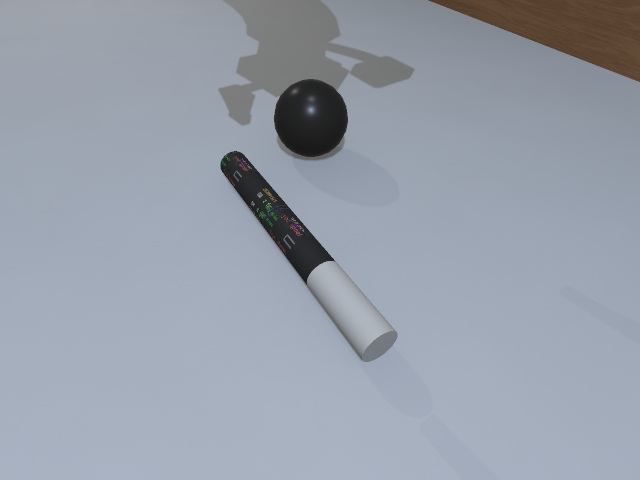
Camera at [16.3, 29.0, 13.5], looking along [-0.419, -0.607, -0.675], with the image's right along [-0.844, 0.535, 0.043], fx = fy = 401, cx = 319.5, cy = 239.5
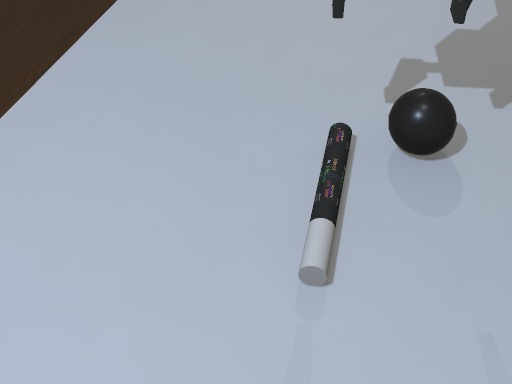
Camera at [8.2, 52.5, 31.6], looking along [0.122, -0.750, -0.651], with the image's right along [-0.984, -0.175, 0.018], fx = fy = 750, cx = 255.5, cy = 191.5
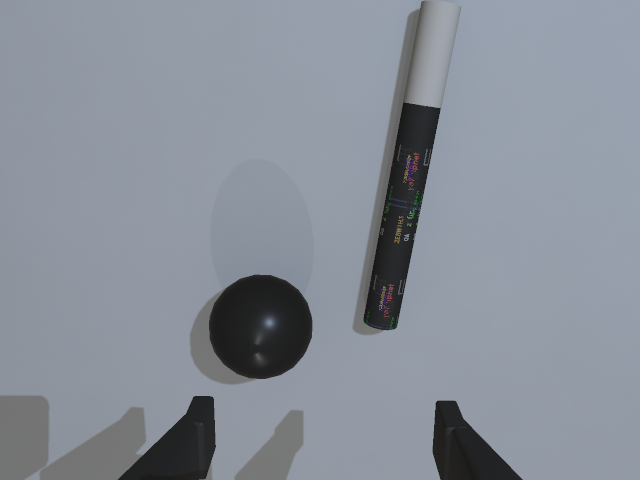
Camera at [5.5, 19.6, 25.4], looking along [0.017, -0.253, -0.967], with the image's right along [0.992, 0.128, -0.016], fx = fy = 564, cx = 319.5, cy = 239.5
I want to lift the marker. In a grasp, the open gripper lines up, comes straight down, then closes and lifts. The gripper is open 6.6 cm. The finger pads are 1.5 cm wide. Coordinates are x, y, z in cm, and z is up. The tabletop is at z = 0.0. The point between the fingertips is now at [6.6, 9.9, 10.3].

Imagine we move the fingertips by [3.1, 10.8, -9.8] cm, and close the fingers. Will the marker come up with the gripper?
Yes.

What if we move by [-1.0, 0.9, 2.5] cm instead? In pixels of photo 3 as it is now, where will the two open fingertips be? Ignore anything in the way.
[159, 441] and [418, 446]

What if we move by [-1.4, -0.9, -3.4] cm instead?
[193, 388] and [375, 391]

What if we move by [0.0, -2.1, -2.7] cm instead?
[225, 430] and [409, 433]
